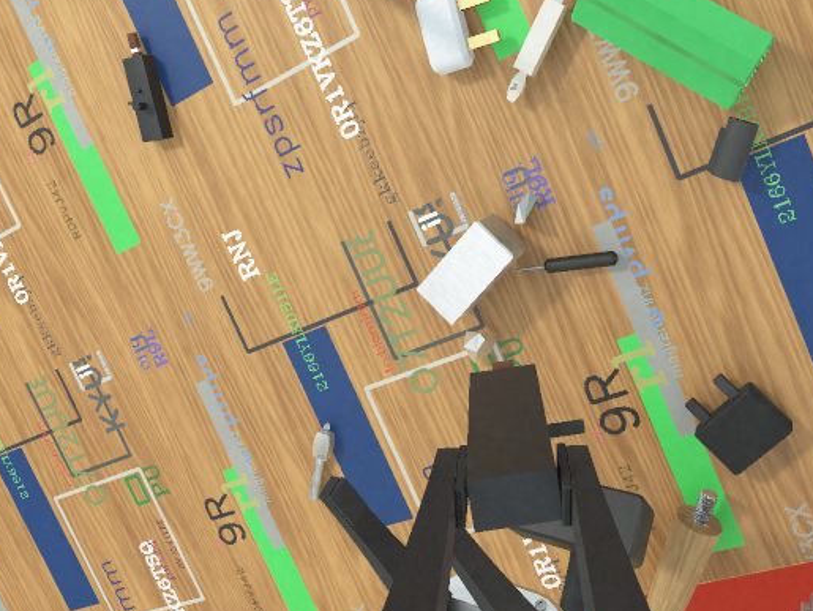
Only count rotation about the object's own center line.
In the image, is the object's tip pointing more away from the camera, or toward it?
away
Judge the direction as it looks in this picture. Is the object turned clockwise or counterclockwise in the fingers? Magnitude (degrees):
6.9° counterclockwise
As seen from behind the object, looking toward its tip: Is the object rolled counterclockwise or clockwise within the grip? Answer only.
counterclockwise
